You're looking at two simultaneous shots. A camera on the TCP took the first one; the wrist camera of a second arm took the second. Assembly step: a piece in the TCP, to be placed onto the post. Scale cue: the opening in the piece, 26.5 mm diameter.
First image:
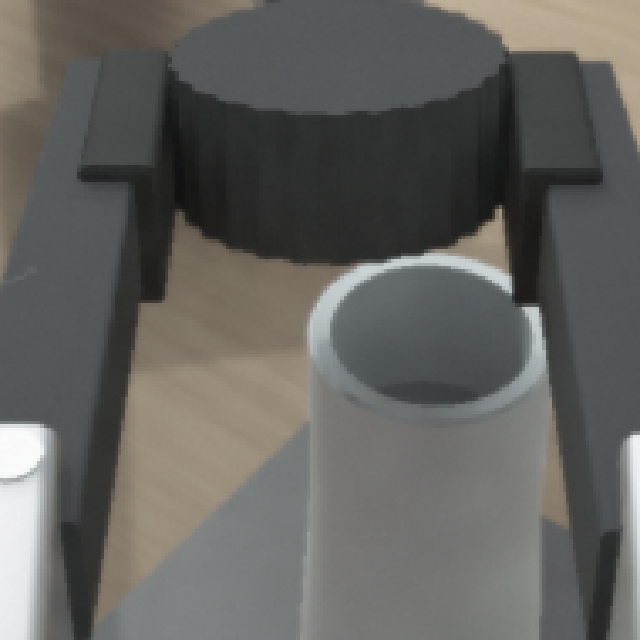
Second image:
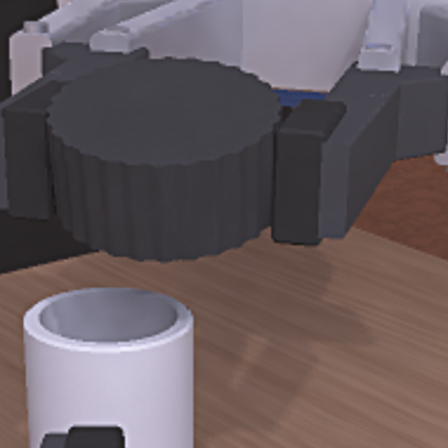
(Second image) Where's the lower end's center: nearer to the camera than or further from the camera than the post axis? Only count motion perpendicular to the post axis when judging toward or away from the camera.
nearer
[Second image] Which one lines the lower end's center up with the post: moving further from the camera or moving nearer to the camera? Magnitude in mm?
further, 3 mm
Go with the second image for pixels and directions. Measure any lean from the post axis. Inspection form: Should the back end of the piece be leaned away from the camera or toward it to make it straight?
The back end should be leaned 14° away from the camera.
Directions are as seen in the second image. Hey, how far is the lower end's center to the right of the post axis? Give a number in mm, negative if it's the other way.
9
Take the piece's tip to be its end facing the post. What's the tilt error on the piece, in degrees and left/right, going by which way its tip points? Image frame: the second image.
3° right
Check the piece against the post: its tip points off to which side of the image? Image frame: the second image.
Right
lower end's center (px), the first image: [340, 190]
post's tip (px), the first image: [431, 331]
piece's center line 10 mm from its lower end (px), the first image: [337, 95]
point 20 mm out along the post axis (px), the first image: [437, 180]
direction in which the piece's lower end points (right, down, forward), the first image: [0.04, 0.95, 0.32]
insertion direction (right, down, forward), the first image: [0.03, 0.84, 0.54]
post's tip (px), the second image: [108, 315]
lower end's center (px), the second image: [169, 200]
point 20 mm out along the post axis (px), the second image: [105, 187]
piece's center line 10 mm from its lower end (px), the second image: [166, 138]
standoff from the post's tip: 19 mm
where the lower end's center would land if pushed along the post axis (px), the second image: [169, 321]
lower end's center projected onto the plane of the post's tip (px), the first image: [339, 331]
